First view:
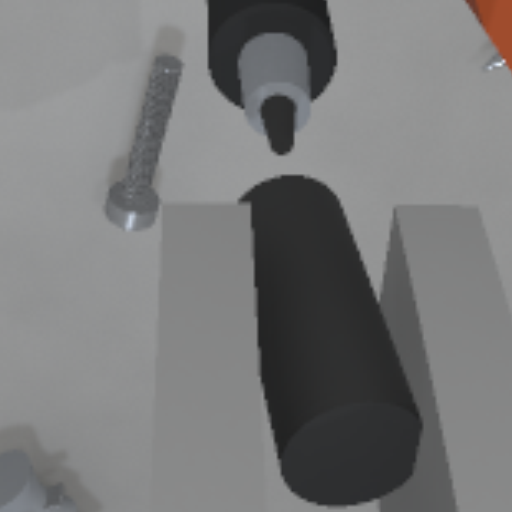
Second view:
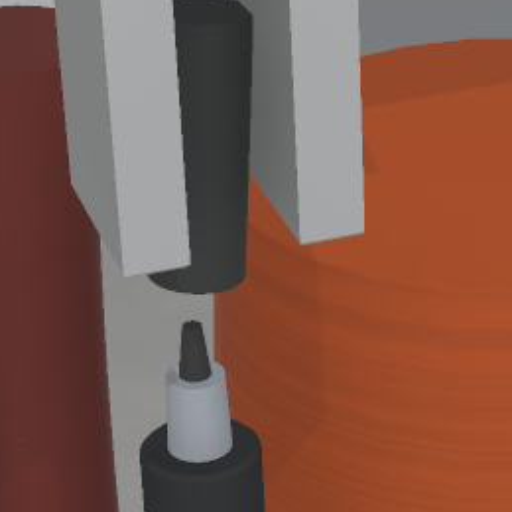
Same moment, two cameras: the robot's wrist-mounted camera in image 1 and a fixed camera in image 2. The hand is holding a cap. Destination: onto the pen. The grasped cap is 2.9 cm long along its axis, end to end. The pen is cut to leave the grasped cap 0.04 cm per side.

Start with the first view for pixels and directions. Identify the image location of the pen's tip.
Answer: (281, 145)
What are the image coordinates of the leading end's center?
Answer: (285, 222)
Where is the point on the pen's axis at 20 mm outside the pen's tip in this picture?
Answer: (296, 291)
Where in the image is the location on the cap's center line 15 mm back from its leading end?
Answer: (318, 331)
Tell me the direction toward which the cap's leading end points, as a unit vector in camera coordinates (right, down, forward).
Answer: [-0.10, -0.53, 0.84]
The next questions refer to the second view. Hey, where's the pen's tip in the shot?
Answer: (191, 325)
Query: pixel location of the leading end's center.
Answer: (196, 276)
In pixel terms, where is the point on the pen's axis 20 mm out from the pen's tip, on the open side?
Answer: (180, 156)
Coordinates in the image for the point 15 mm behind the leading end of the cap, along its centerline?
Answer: (199, 139)
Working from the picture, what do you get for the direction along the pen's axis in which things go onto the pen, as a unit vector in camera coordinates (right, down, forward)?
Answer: [0.05, 0.87, 0.49]
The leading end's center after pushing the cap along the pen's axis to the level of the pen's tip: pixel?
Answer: (200, 338)
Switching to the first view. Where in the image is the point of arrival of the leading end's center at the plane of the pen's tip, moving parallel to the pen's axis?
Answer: (280, 172)
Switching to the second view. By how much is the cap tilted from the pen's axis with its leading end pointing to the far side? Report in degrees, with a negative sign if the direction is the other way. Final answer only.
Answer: -5.8
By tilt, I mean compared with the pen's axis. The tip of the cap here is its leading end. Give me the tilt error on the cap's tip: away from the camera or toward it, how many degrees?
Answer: Toward the camera, 5.8°
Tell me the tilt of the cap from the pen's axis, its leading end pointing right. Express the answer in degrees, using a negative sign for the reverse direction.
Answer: -4.7
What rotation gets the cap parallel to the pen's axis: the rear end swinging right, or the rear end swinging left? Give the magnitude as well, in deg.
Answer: 4.7 degrees left
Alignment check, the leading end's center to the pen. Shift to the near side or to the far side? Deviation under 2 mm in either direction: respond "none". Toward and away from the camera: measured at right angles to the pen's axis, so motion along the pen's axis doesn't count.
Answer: far side
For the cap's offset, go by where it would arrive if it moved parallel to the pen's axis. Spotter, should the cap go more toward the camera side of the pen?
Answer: No
